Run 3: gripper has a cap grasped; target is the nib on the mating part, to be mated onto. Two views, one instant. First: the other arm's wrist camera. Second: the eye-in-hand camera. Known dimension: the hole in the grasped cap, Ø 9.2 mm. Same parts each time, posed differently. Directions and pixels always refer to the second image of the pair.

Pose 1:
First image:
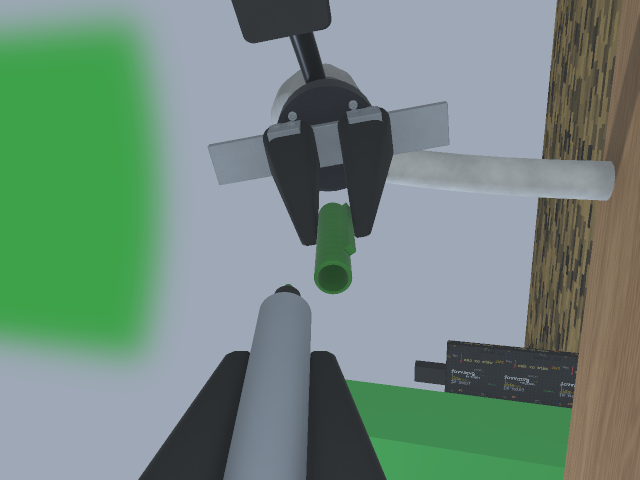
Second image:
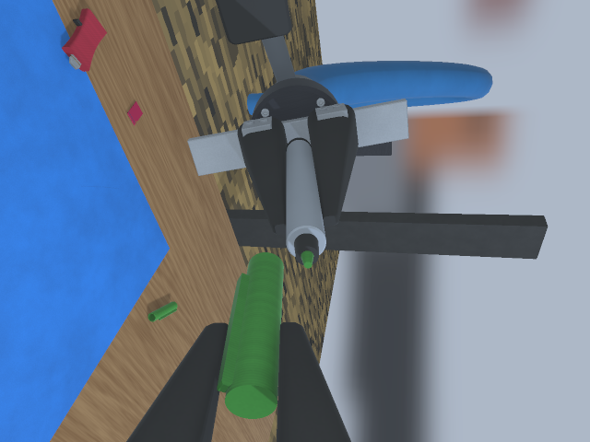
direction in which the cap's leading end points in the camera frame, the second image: [0.00, -0.50, 0.87]
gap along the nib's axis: 0.9 mm

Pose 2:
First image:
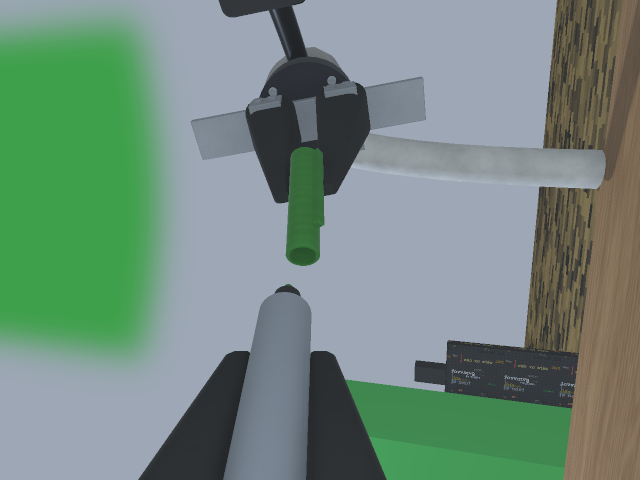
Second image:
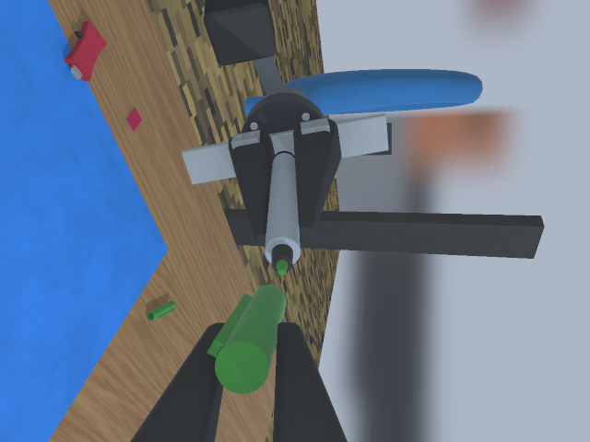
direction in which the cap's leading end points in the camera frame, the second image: [0.05, -0.09, 0.99]
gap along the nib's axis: 17.0 mm
